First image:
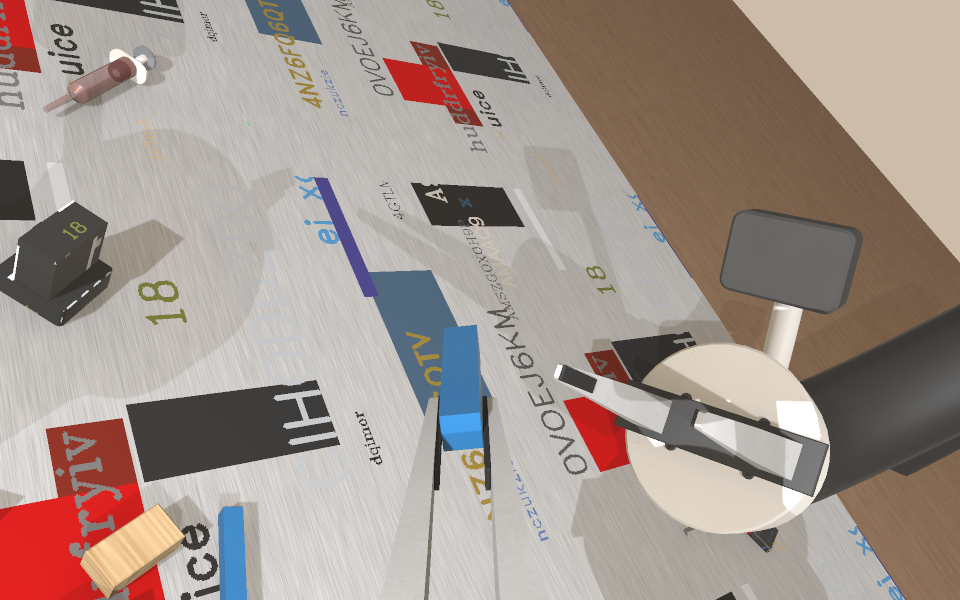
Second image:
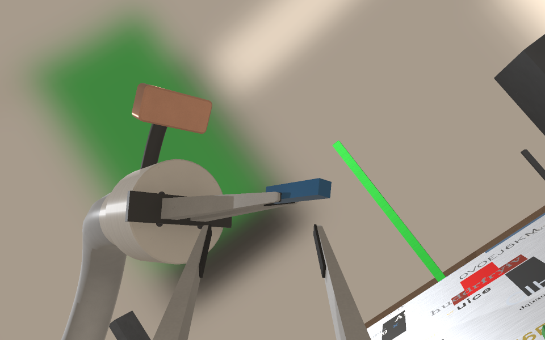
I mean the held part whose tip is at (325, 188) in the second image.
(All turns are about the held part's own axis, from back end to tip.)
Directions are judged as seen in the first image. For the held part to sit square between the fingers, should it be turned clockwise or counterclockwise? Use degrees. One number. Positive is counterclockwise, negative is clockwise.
-6
